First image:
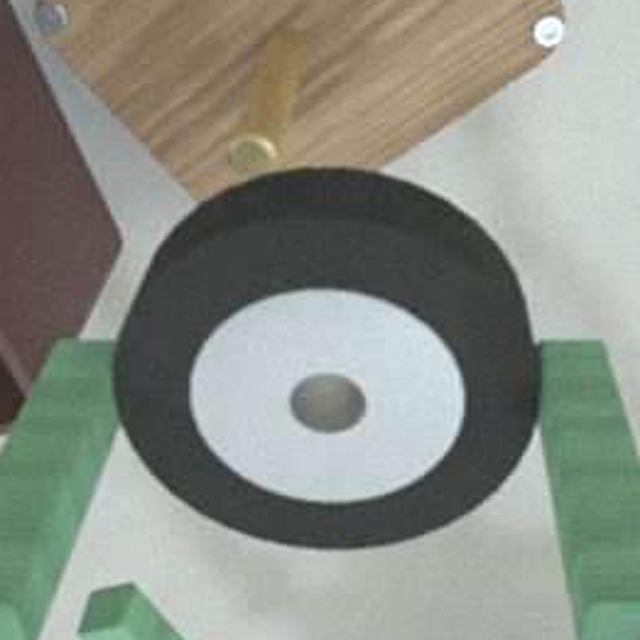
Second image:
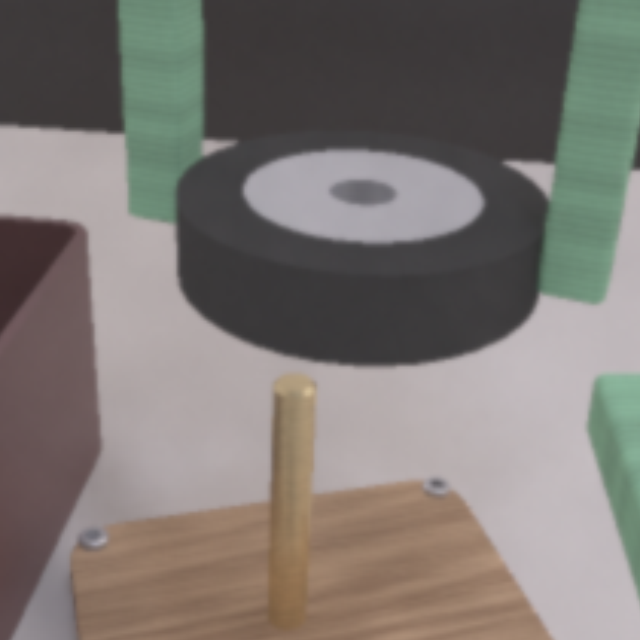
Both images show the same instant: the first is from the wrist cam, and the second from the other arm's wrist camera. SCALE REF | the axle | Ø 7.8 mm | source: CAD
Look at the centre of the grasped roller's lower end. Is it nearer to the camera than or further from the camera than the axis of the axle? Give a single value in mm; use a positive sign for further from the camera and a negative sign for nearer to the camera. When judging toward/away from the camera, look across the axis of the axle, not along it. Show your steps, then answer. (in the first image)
The first image: leading end at (334, 340), axle at (251, 159)
The second image: leading end at (358, 276), axle at (295, 381)
Let g be the gap along the axis, d the offset away from the first image's camera, and s the offset to the right in the first image
s ≈ 16.9 mm
In the first image it looks 19.6 mm out along the axis: 0.45 g + 0.89 d - 0.11 s = 19.6
In the second image it looks 15.8 mm out along the axis: 0.85 g - 0.44 d - 0.29 s = 15.8
Solving: g = 29.2 mm, d = 9.4 mm
Final answer: 9.4
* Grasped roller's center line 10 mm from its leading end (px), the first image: (329, 386)
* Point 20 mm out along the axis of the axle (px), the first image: (231, 221)
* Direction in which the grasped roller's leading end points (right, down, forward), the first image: [0.00, -0.55, 0.84]
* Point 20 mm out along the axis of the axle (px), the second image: (298, 279)
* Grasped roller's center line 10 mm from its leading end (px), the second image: (362, 214)
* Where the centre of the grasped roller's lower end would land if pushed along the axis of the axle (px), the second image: (347, 440)
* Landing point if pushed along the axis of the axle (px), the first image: (345, 234)
